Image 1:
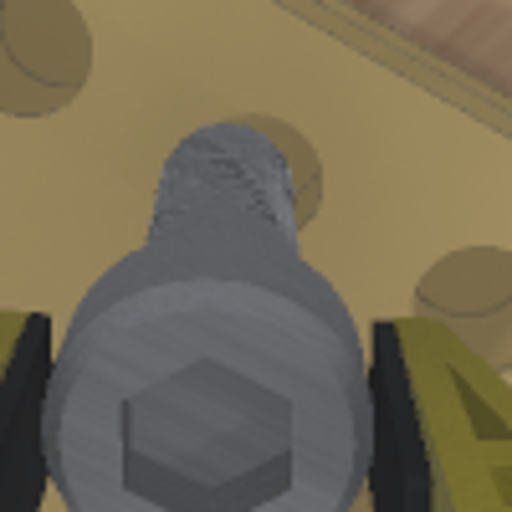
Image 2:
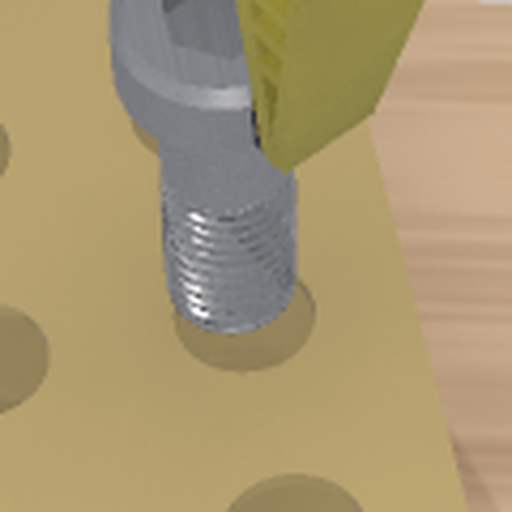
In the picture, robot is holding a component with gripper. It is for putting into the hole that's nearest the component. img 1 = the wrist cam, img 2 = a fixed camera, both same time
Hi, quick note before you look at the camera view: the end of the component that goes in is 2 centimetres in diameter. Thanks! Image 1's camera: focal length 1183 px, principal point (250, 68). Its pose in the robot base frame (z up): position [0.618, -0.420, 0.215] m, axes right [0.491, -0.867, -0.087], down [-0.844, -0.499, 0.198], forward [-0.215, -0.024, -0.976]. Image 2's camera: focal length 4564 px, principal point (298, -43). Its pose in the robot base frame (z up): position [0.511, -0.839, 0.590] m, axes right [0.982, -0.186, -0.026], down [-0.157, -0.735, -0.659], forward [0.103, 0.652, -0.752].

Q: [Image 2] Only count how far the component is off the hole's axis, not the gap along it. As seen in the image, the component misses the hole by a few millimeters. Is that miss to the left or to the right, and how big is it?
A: To the left, 2 mm
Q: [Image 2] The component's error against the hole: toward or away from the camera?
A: Away
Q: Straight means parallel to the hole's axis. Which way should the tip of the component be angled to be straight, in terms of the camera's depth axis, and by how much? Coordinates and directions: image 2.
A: Toward the camera, 5°
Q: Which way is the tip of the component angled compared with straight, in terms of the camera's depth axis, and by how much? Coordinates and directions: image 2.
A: Away from the camera, 5°
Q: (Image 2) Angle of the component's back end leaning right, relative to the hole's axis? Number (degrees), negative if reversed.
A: 1
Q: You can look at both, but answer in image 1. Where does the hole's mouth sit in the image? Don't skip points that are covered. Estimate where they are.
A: (253, 181)
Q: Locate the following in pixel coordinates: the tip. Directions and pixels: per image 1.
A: (226, 184)
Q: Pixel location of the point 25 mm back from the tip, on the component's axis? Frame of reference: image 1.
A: (221, 250)
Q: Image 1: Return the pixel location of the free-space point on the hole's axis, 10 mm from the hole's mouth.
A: (247, 201)
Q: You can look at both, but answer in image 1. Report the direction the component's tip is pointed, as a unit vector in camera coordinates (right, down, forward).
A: [0.01, -0.24, 0.97]
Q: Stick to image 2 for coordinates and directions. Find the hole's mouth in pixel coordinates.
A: (244, 314)
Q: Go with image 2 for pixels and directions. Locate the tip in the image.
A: (231, 280)
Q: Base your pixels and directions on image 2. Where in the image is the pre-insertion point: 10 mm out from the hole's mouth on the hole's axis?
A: (242, 274)
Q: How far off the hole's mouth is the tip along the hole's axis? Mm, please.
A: 4 mm
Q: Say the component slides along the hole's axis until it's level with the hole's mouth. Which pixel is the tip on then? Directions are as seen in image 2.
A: (232, 297)
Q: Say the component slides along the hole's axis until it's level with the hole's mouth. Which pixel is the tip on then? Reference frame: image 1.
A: (229, 176)
